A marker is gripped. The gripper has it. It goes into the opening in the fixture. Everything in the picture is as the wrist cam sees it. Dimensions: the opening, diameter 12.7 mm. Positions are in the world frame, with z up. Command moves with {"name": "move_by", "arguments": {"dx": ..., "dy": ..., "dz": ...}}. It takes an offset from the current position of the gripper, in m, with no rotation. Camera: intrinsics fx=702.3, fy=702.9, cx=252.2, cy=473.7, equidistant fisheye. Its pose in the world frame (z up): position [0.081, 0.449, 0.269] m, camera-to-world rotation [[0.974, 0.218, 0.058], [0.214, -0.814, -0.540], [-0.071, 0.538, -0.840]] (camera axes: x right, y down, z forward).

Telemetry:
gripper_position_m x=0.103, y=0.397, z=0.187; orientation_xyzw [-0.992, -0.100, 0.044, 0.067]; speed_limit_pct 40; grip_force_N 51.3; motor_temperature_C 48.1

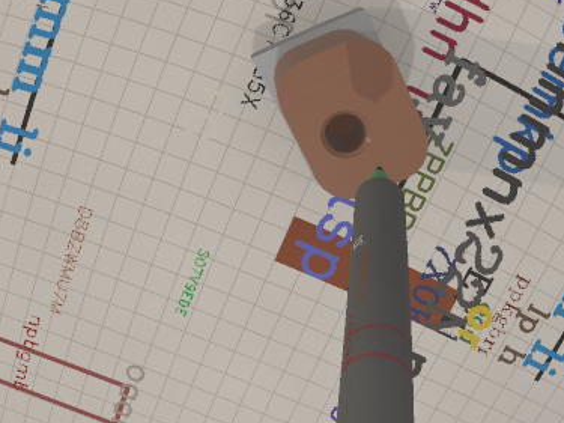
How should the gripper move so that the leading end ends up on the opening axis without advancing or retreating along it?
{"name": "move_by", "arguments": {"dx": -0.006, "dy": 0.001, "dz": 0.001}}
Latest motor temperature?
48.1 C
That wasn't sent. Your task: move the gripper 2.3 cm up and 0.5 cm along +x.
{"name": "move_by", "arguments": {"dx": 0.005, "dy": 0.000, "dz": 0.023}}
